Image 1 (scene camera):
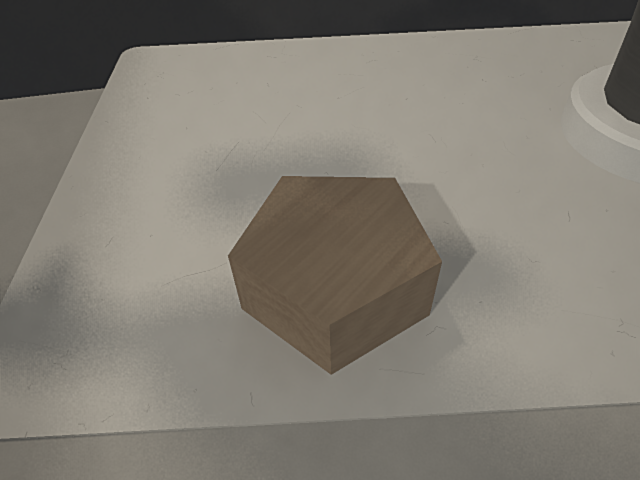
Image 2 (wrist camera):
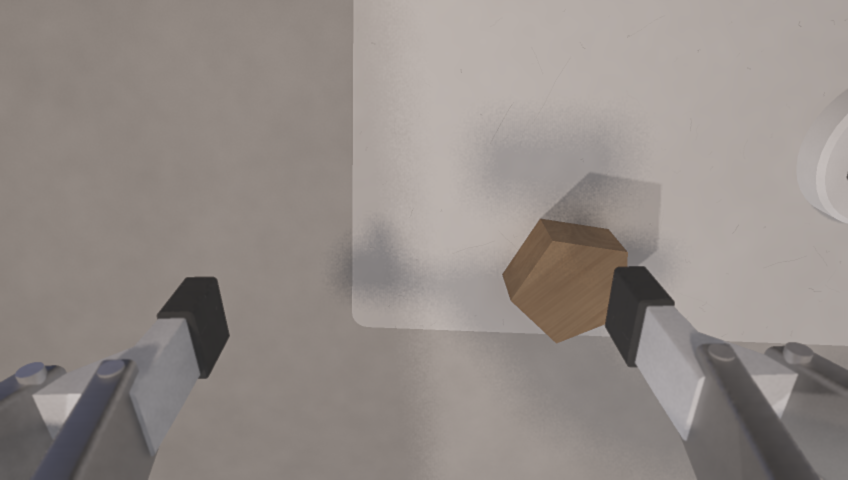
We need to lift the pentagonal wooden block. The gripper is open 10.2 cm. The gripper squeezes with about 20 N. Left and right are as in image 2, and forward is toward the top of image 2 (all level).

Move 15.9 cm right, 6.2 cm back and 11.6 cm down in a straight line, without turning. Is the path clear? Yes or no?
Yes
